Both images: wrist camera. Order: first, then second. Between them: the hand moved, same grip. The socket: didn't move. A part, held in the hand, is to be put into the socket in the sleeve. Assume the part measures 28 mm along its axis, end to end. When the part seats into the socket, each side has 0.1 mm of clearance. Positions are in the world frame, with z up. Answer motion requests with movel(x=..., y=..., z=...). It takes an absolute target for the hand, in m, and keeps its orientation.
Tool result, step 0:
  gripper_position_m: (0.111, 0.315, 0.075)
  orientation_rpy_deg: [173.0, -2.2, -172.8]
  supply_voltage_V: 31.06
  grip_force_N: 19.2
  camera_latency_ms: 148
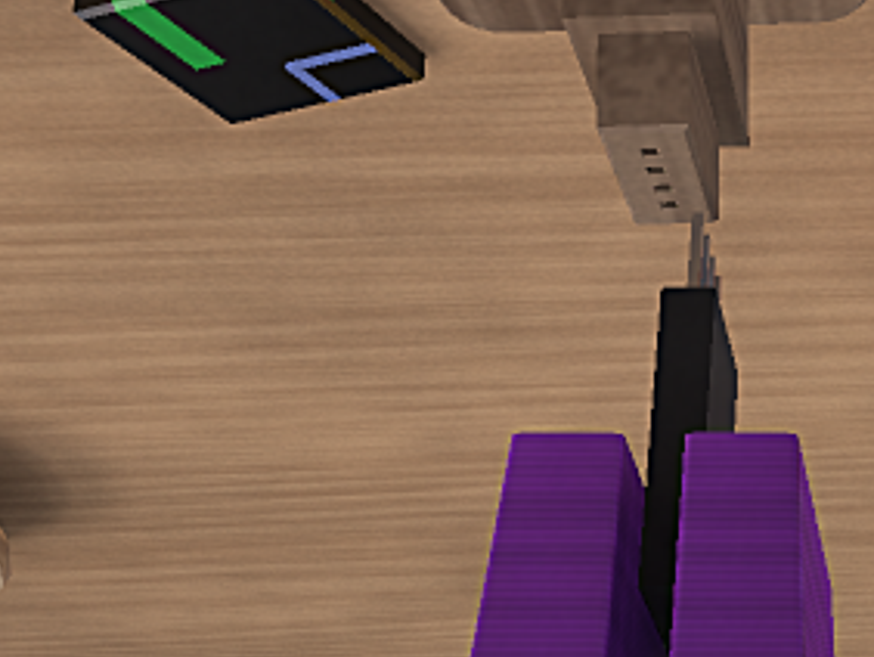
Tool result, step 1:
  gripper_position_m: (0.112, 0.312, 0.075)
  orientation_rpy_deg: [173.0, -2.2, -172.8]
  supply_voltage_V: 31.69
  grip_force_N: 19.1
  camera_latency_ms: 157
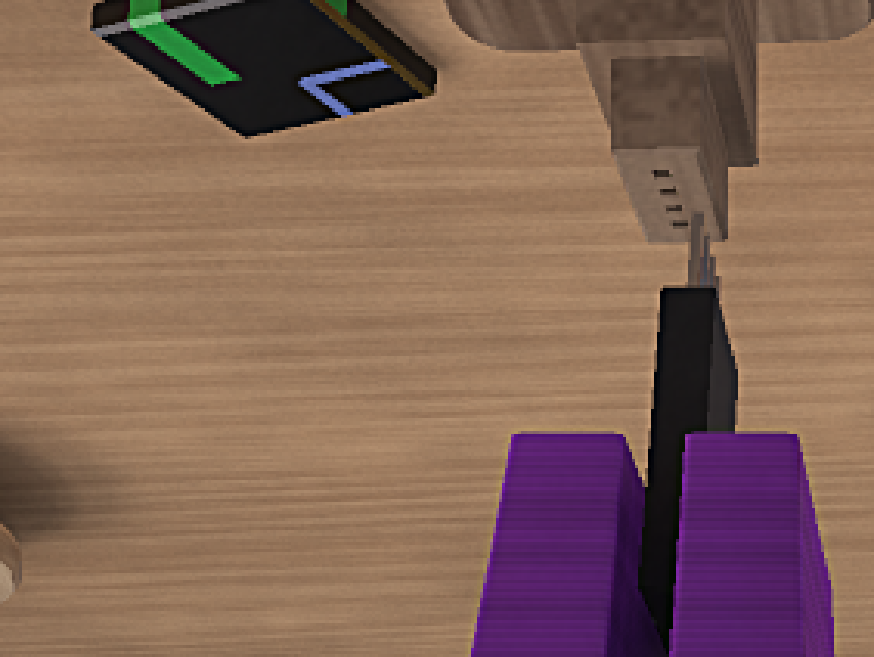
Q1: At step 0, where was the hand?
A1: (0.111, 0.315, 0.075)
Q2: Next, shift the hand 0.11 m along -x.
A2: movel(x=0.002, y=0.312, z=0.075)
